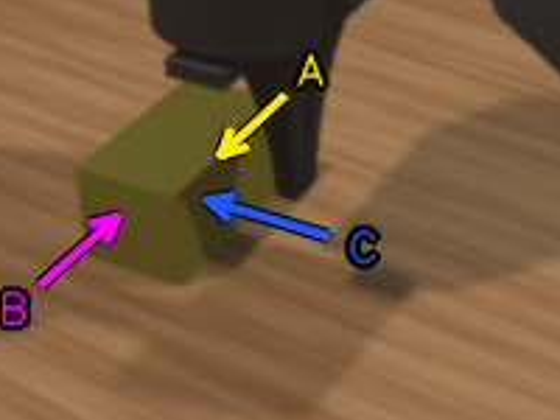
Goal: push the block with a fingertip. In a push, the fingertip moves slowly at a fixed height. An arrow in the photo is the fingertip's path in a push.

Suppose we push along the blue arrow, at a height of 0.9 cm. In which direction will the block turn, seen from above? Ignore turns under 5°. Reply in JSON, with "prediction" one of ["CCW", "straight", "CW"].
{"prediction": "straight"}

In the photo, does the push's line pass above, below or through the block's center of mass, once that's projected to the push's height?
Through it

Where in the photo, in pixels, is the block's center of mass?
(186, 175)

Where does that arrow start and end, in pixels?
From (326, 235) to (208, 200)
